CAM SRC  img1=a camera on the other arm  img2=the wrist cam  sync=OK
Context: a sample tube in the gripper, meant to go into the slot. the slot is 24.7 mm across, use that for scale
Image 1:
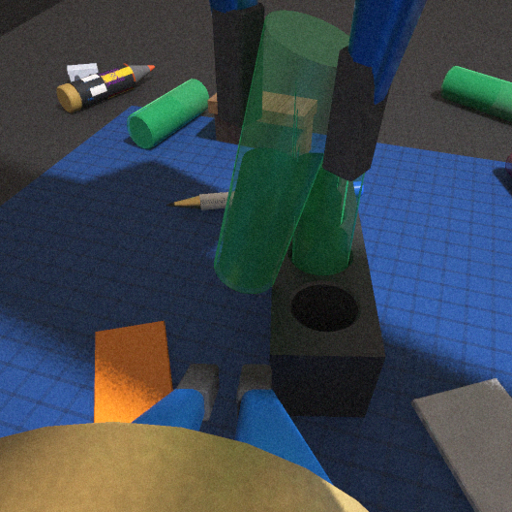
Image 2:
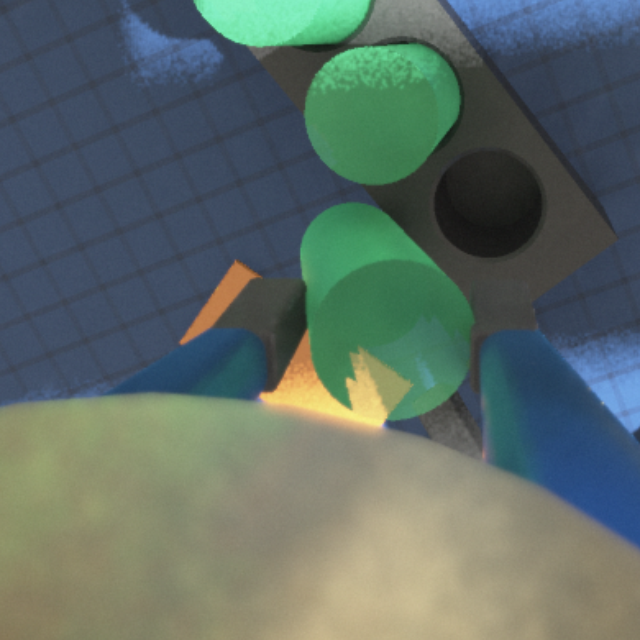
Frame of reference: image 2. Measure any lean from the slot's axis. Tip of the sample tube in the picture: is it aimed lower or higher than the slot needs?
lower
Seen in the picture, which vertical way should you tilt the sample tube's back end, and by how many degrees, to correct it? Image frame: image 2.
Down, 5°
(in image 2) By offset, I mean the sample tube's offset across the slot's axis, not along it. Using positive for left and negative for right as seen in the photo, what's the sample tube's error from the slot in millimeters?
+30.0 mm
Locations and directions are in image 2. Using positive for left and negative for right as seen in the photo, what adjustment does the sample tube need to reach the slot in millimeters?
-30.0 mm
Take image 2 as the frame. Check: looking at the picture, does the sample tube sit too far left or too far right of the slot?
Too far left
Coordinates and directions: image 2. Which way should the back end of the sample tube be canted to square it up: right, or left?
It should be canted left.
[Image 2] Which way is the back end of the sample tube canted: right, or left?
It's canted right.
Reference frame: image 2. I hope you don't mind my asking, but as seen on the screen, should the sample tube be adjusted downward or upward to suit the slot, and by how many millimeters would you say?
Upward, 10.0 mm
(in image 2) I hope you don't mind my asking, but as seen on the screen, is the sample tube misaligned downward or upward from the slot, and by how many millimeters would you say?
Downward, 10.0 mm
